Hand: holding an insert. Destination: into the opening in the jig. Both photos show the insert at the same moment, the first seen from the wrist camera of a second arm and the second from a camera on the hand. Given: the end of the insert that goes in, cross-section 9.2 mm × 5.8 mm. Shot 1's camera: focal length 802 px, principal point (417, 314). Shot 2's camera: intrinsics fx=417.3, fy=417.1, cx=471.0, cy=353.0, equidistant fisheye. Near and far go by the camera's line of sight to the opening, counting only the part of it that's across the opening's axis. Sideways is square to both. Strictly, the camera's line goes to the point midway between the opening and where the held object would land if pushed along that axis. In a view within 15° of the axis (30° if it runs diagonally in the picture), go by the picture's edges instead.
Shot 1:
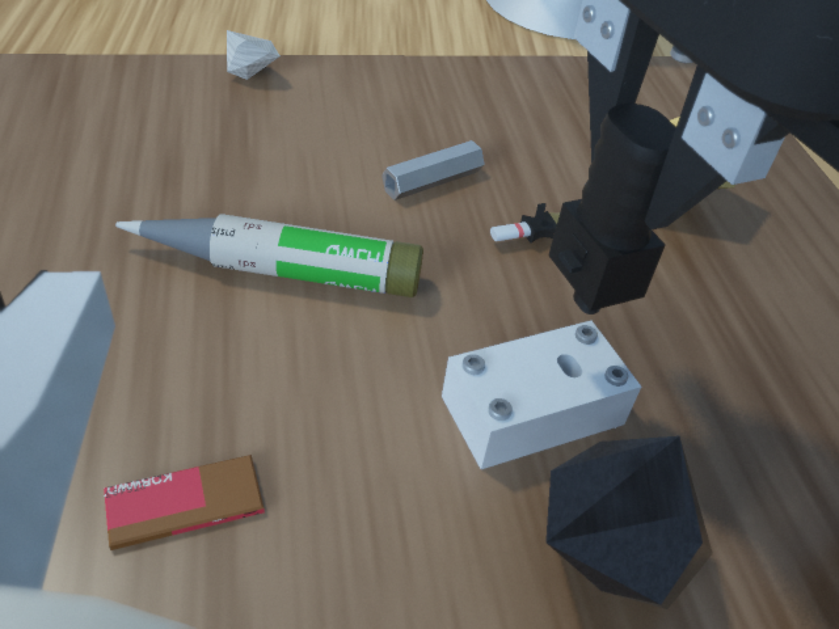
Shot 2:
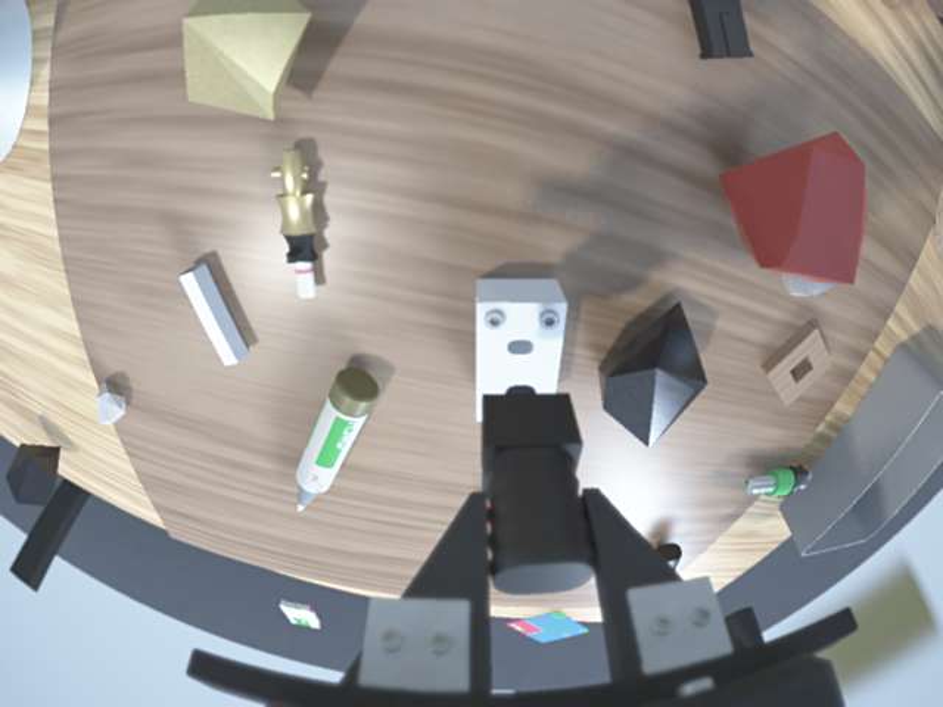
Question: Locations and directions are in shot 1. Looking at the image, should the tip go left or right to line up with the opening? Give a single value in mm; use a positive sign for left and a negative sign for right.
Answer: -1

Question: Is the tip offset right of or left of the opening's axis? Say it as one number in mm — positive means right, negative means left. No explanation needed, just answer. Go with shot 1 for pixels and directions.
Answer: -1

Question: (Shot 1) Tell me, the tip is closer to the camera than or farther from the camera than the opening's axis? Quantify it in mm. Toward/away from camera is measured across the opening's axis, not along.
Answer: Farther, 2 mm

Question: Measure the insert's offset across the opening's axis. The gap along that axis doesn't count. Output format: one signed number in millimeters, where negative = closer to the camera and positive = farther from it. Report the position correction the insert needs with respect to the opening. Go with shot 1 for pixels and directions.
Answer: -2
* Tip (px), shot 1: (586, 303)
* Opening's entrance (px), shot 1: (569, 365)
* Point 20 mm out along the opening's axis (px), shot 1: (585, 319)
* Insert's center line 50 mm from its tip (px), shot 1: (636, 152)
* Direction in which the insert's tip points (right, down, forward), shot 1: [-0.09, 0.70, 0.71]
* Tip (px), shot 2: (520, 392)
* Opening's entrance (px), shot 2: (520, 347)
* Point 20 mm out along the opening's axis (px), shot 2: (526, 384)
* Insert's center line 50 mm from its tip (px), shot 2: (540, 549)
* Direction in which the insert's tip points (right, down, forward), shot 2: [0.00, -0.56, 0.83]
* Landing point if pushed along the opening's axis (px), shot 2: (513, 346)
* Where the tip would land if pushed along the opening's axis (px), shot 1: (567, 359)
